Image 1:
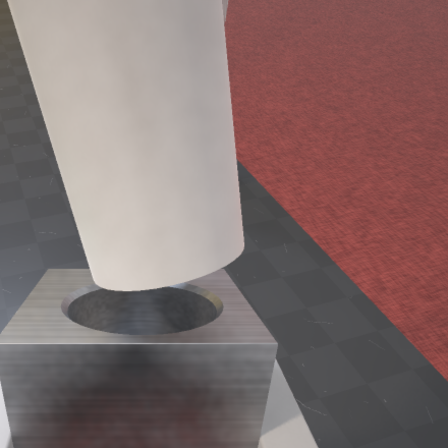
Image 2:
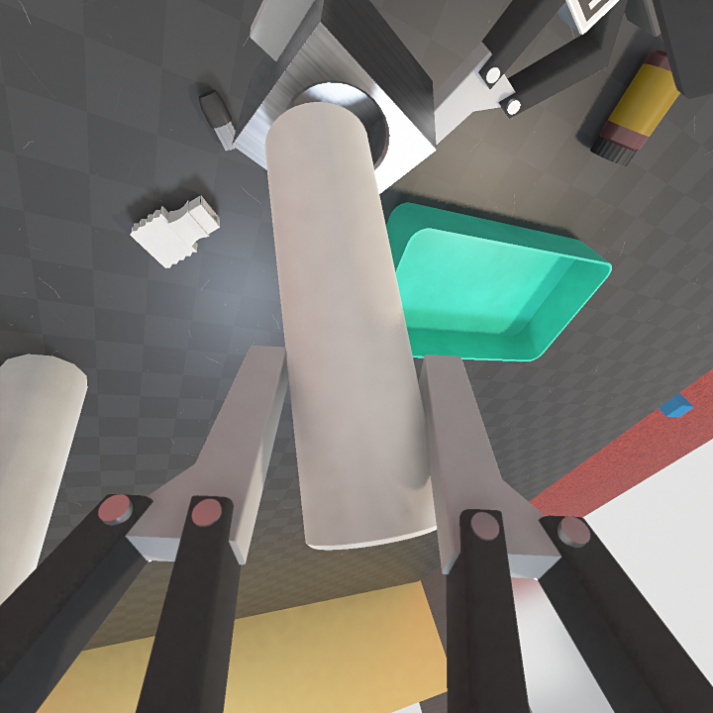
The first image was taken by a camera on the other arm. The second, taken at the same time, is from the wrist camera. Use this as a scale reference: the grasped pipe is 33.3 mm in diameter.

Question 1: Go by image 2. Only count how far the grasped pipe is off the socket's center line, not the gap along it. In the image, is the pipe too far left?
Yes

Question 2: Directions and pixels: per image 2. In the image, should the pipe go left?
No

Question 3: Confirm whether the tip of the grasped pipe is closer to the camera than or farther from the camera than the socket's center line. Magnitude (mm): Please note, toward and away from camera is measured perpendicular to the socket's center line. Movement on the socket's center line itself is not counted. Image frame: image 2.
closer, 1 mm

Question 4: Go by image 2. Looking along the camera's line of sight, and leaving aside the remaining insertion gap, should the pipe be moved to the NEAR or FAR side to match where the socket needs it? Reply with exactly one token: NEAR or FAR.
FAR

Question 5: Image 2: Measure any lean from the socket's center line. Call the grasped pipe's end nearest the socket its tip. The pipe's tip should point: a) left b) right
b

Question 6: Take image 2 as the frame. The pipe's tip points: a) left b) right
a

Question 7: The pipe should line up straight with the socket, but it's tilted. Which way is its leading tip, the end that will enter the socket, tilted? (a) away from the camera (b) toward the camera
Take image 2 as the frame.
b

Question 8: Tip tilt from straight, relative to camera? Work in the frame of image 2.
5.3° toward the camera.

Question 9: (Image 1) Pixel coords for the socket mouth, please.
(142, 301)

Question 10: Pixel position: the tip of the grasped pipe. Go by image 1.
(166, 259)

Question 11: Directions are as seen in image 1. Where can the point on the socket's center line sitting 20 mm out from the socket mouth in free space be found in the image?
(142, 207)

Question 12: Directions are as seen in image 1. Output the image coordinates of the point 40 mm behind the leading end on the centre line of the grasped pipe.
(119, 26)

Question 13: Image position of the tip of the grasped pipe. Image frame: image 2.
(317, 150)

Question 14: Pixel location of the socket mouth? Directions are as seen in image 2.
(336, 138)

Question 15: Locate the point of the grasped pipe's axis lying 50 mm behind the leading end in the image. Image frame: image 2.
(338, 287)

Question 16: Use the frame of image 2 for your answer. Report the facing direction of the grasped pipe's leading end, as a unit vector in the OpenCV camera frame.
[-0.15, -0.94, 0.29]

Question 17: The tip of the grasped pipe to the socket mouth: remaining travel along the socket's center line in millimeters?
9 mm

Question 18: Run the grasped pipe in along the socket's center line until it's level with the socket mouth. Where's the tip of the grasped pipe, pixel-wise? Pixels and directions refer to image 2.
(320, 132)

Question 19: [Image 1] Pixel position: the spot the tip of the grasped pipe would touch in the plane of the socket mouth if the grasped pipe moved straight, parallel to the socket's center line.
(164, 298)
